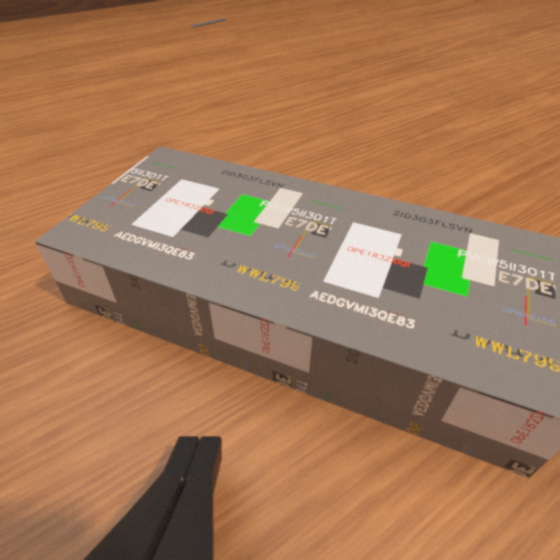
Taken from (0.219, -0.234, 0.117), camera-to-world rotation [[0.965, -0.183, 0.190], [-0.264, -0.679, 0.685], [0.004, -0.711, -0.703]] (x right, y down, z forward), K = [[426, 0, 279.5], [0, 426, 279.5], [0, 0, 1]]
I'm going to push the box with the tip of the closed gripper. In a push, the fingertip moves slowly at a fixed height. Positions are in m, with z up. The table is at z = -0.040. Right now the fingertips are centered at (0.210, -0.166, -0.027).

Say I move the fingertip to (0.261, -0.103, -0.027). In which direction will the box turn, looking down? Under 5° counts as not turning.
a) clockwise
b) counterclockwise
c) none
c

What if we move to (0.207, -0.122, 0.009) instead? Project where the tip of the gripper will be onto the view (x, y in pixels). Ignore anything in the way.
(163, 287)

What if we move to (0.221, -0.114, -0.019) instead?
(208, 314)
